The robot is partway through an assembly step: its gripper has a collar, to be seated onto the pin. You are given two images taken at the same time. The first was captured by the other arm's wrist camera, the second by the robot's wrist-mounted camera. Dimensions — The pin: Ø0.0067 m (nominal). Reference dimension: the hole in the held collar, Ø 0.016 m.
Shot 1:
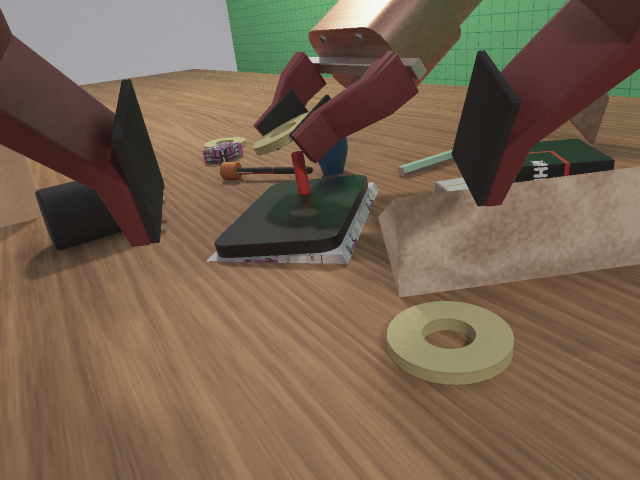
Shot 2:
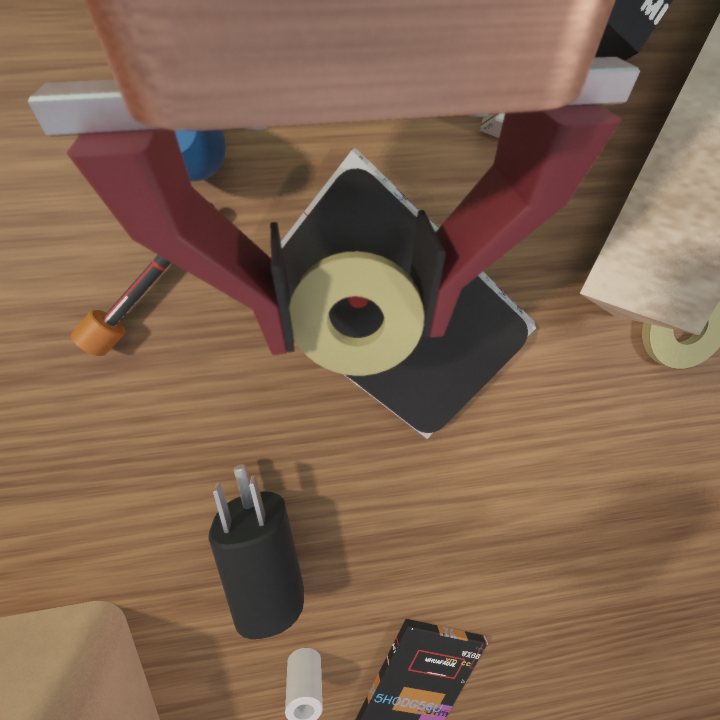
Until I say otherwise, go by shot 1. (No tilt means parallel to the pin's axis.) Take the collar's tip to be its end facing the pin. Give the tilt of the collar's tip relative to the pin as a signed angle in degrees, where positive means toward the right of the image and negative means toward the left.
+18°
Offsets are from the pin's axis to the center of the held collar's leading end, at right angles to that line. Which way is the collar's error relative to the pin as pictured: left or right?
Left
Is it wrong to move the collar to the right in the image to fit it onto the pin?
No
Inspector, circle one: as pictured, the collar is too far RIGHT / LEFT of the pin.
Left
